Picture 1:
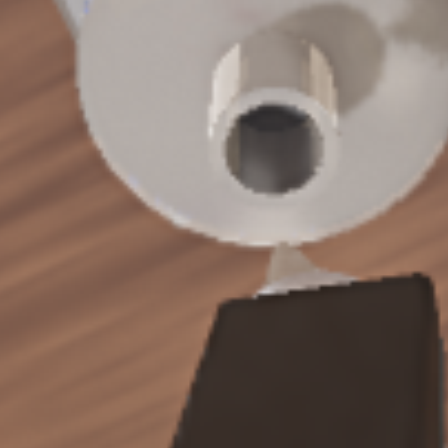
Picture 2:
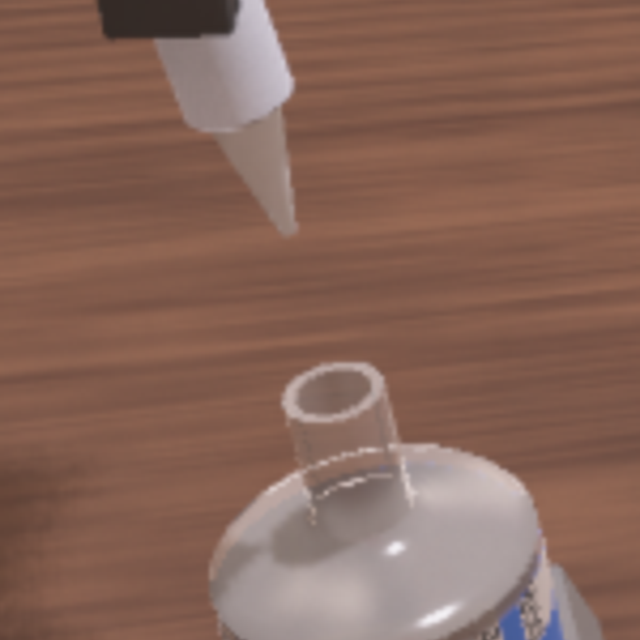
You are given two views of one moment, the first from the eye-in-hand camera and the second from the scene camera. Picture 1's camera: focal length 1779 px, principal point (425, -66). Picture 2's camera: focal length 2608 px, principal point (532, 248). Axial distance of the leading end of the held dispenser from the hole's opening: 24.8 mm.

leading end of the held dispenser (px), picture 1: (283, 251)
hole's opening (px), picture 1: (274, 149)
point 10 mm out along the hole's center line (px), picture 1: (274, 185)
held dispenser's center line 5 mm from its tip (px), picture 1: (290, 274)
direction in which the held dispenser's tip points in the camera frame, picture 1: [-0.20, -0.24, 0.95]
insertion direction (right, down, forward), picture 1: [-0.09, -0.25, 0.96]
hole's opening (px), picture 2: (333, 391)
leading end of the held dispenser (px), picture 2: (288, 232)
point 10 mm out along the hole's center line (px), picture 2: (317, 329)
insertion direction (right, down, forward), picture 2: [0.16, 0.84, 0.52]
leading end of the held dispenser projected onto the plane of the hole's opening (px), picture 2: (328, 390)
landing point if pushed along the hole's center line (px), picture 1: (281, 152)
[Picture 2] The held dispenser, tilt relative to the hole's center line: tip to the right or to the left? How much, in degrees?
6° right
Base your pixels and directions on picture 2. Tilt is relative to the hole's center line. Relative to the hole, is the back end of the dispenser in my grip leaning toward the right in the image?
No
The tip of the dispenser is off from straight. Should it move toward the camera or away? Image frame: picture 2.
away
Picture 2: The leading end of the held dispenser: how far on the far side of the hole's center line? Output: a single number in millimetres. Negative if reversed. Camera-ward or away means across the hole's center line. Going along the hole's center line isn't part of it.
+0.7
